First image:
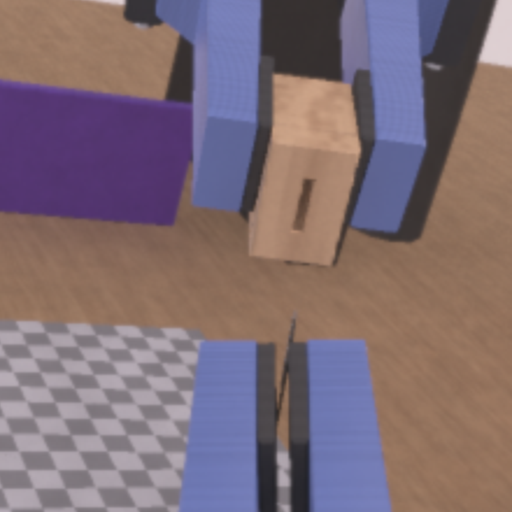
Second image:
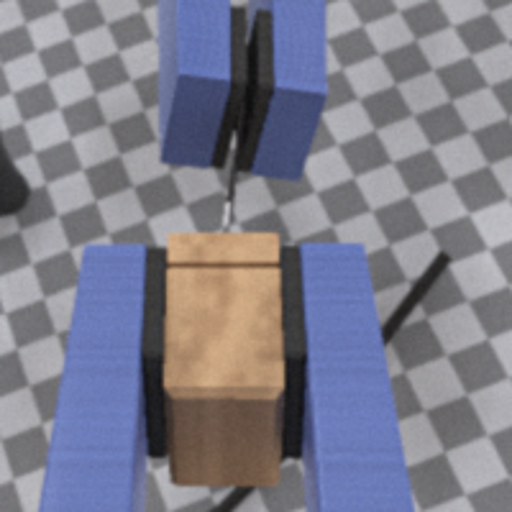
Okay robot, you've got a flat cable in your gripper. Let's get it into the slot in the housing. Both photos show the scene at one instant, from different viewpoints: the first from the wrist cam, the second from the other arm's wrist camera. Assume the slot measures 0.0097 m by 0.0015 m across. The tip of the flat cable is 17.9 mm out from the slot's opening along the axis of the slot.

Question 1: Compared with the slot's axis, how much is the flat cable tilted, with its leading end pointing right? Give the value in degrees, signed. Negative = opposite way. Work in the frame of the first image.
4
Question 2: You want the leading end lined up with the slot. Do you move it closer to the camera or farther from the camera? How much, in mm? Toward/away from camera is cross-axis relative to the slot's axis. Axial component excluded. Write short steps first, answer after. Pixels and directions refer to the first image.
The first image: leading end at [290, 336], slot at [303, 206]
The second image: leading end at [225, 238], slot at [223, 284]
Let g be the gap along the axis, d the offset away from the first image's camera, and s the offset to the right in the first image
s ≈ -3.2 mm
In the first image it looks 19.6 mm out along the axis: 0.53 g + 0.85 d + 0.01 s = 19.6
In the second image it looks 6.6 mm out along the axis: 0.79 g - 0.59 d + 0.14 s = 6.6
Solving: g = 17.9 mm, d = 12.0 mm
So: 12.0 mm closer
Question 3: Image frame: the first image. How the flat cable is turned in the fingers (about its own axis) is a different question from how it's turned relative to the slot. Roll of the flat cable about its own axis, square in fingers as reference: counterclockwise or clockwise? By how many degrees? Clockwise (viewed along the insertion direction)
11 deg clockwise
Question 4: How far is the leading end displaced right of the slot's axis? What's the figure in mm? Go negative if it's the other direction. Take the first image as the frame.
-3.2
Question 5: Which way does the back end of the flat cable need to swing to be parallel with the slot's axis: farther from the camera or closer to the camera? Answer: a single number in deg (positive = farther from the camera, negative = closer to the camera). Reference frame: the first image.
18
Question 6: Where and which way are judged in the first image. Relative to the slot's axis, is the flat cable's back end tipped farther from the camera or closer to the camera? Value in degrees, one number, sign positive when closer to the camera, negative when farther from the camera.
18
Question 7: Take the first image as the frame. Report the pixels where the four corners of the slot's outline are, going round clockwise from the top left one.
[304, 179], [314, 181], [302, 232], [292, 231]
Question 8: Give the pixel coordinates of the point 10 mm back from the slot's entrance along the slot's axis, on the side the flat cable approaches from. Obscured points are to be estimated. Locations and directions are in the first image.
[306, 241]
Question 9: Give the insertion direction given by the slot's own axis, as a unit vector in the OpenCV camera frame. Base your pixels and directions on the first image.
[0.04, -0.61, 0.79]
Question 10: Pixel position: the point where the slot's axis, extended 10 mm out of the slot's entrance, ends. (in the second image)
[222, 225]
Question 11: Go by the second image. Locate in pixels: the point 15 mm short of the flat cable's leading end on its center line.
[238, 147]
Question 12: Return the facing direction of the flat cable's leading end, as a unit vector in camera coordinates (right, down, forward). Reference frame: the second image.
[-0.16, 0.90, -0.40]
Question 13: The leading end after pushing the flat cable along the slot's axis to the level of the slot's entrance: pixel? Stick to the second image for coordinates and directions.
[225, 339]
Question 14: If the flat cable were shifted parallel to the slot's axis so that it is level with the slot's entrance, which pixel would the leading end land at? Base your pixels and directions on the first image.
[287, 269]
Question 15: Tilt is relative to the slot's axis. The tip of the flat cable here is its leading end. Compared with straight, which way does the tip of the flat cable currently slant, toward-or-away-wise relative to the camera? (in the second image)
Away from the camera
